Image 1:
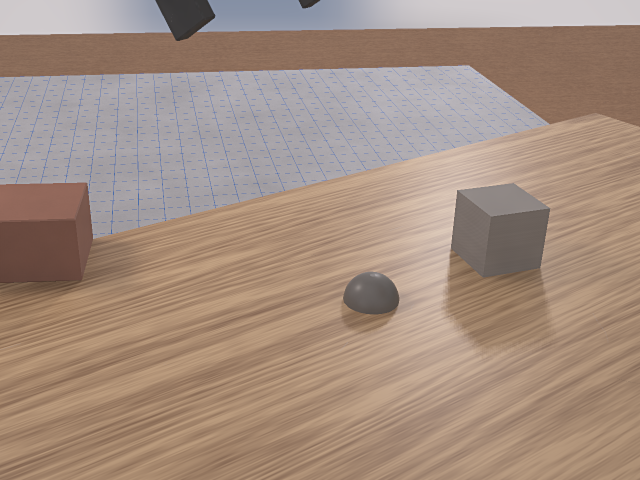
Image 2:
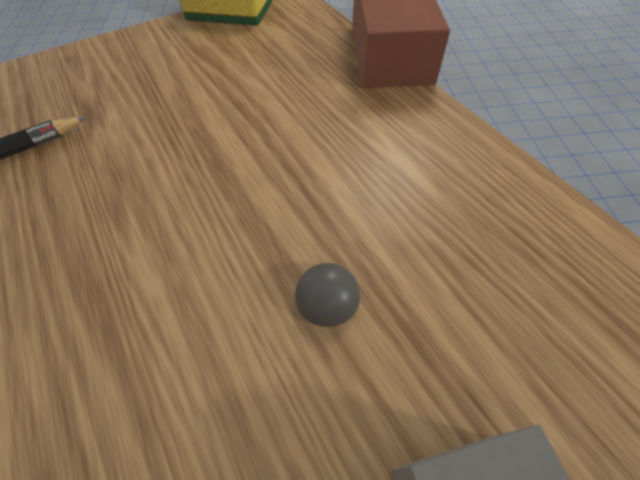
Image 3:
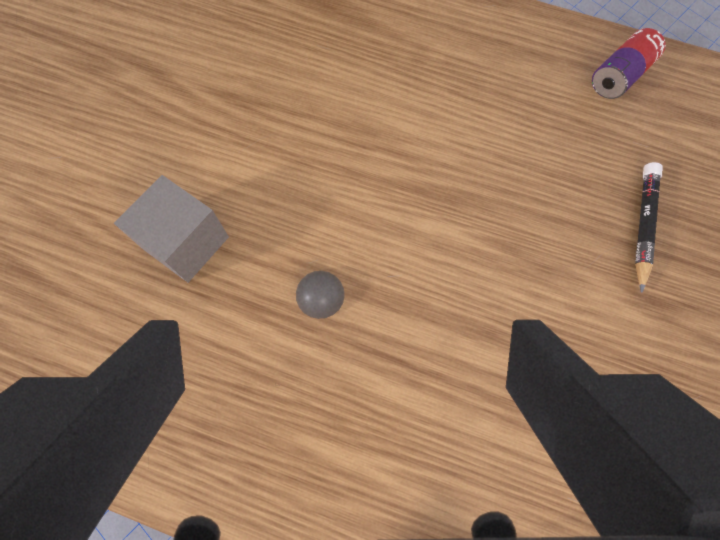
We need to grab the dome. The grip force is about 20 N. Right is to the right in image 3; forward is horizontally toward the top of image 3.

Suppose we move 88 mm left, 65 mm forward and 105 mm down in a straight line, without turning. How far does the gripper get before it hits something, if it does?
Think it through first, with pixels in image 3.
Path of the gripper's tip: (347, 355) to (182, 261)
Height above the table: 146 mm to 42 mm
Nothing is in the way.
Answer: All the way
